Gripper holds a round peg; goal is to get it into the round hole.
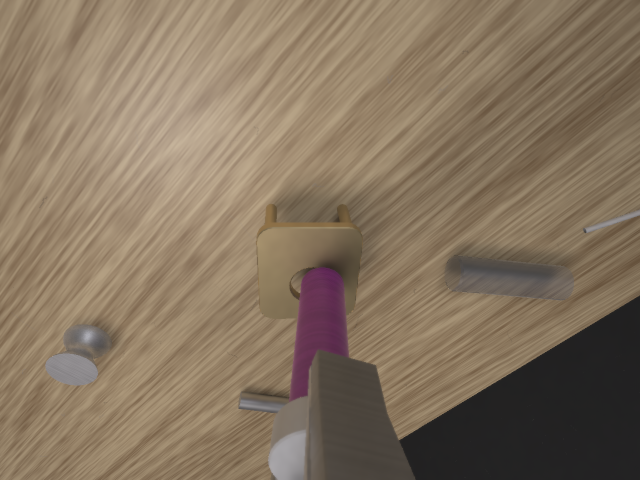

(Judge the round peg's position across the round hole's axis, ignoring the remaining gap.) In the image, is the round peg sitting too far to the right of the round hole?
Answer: Yes
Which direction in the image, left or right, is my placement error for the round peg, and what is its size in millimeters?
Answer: Right, 4.3 mm
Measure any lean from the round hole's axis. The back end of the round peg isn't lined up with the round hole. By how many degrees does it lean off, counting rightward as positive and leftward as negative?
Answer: -5°
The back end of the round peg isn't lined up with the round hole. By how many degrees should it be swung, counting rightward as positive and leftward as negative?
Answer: +5°
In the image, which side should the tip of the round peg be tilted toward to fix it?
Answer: Left
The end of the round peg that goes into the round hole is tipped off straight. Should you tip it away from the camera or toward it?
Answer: toward
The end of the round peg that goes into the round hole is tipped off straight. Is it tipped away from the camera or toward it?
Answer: away
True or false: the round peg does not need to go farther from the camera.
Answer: False
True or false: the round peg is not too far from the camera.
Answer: True
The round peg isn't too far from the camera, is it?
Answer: No, it isn't.
